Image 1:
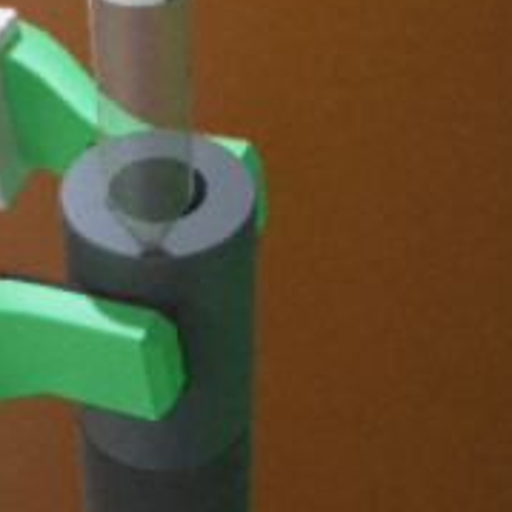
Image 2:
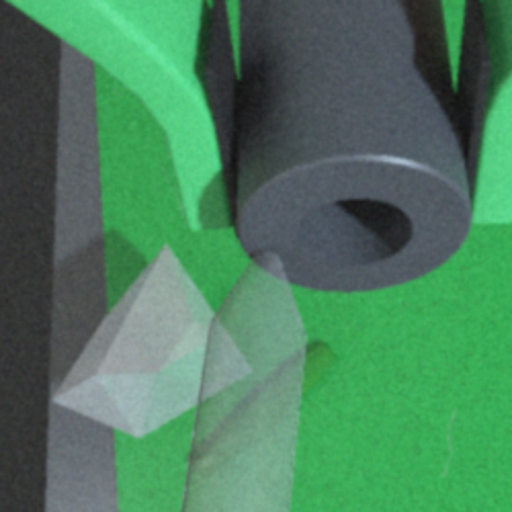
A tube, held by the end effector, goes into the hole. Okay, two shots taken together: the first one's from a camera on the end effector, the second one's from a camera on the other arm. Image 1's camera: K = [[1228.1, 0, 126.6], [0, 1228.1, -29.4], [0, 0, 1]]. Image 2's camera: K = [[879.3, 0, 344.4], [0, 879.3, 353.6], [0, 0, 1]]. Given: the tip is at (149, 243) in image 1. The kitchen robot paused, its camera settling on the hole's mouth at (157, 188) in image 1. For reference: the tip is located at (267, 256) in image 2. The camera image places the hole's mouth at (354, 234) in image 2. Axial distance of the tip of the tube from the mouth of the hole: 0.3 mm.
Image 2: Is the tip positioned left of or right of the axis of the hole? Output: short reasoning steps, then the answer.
Tip at (267, 256), hole at (354, 234)
Gap along the axis ≈ 0.3 mm
Pushed straight in, it lands at (267, 254)
Its miss has a component of 88.3 px left
Scale that way ≈ 8.6 px/mm
Offset = 88.3 / 8.6 = 10.3 mm
Answer: Left
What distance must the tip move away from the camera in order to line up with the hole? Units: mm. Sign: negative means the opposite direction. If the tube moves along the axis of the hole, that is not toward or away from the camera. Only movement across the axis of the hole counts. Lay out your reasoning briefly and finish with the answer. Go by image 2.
Image 2: tip at (267, 256), hole at (354, 234)
Image 1: tip at (149, 243), hole at (157, 188)
Let g be the gap along the axis, d the offset away from image 2's camera, and s the offset to the right in image 2
s ≈ -10.3 mm
In image 2 it looks 1.9 mm out along the axis: 0.82 g + 0.56 d + 0.03 s = 1.9
In image 1 it looks -1.3 mm across the axis (right is positive): 0.9 d + 0.44 s = -1.3
Solving: g = 0.2 mm, d = 3.6 mm
Answer: -3.6
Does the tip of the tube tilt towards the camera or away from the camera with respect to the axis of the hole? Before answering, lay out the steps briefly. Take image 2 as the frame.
Tip at (267, 256)
20 mm back along its center line: (247, 416)
If it were straight, that would be at (268, 413)
The difference has a component of 4.4 px away from the camera
At about 3.66 px/mm, that's 4.4 / 3.66 = 1.2 mm
Its back end leans asin(1.2 / 20) = 3° that way, so its tip points towards the camera
Answer: Towards
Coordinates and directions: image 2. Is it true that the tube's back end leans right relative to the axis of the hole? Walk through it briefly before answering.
Tip at (267, 256)
20 mm back along its center line: (247, 416)
If it were straight, that would be at (268, 413)
The difference has a component of 22.3 px left
At about 9.27 px/mm, that's 22.3 / 9.27 = 2.4 mm
Its back end leans asin(2.4 / 20) = 7° that way, so its tip points right
Answer: No
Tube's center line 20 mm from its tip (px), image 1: (145, 132)
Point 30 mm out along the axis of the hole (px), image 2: (370, 484)
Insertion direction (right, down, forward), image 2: [-0.05, -0.89, 0.45]
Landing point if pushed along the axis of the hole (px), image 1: (149, 245)
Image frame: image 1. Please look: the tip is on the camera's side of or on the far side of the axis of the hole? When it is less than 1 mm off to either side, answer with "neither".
Camera's side
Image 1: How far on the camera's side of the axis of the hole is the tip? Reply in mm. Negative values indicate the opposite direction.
10.8
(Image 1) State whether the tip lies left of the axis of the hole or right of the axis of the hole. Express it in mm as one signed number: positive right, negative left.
-1.3
